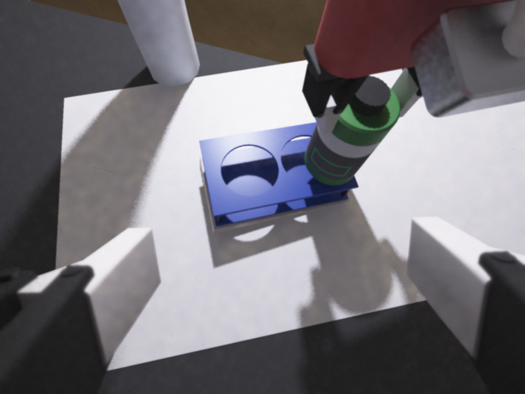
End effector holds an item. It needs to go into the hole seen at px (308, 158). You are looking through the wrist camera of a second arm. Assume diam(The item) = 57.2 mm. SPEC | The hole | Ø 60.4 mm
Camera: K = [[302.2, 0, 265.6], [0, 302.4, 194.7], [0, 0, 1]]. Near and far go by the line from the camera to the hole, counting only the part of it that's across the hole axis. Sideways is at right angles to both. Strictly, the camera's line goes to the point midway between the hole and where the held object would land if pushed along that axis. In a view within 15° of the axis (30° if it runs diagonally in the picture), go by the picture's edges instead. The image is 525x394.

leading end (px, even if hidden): [330, 161]
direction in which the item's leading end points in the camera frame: [-0.09, 0.38, 0.92]
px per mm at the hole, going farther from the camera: 0.8
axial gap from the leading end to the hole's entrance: 2.8 mm
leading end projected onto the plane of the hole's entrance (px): [329, 162]
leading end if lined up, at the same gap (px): [309, 157]
